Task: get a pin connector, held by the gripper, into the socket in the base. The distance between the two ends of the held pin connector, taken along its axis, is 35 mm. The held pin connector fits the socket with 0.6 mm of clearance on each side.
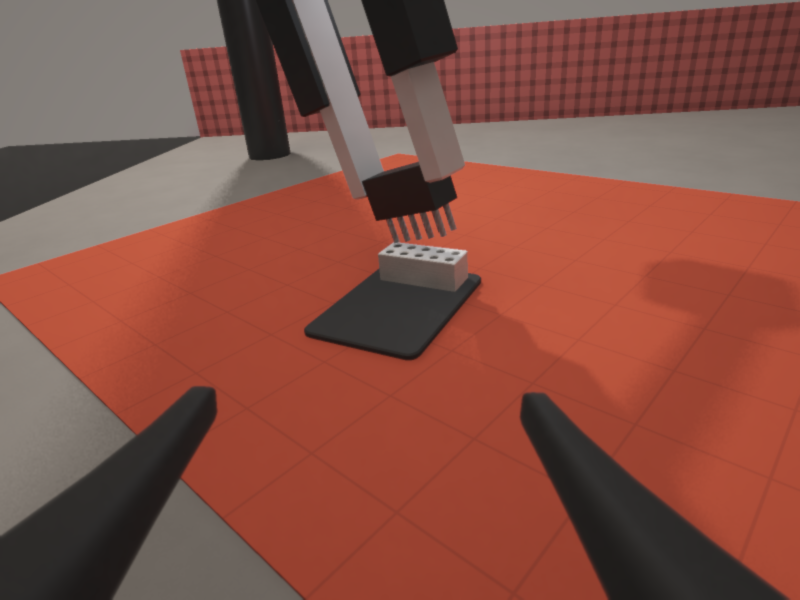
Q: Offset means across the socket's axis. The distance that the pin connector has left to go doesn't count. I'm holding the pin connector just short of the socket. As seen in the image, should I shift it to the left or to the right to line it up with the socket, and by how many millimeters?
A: To the left, 1.5 mm
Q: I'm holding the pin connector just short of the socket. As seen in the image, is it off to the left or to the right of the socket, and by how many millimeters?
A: To the right, 1.5 mm
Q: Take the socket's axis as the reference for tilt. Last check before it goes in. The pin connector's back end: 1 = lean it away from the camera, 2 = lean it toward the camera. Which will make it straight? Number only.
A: 2
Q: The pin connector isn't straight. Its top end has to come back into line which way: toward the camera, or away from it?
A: toward
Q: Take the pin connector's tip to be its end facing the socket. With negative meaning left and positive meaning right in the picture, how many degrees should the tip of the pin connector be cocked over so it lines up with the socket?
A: -16°
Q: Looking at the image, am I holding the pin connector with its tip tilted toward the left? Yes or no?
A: No
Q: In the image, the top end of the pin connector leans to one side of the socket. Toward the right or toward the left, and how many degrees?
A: Toward the left, 16°
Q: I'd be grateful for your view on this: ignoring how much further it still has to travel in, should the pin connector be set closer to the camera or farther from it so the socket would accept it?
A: closer
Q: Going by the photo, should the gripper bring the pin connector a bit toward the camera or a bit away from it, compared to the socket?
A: A bit toward the camera, 4.4 mm.
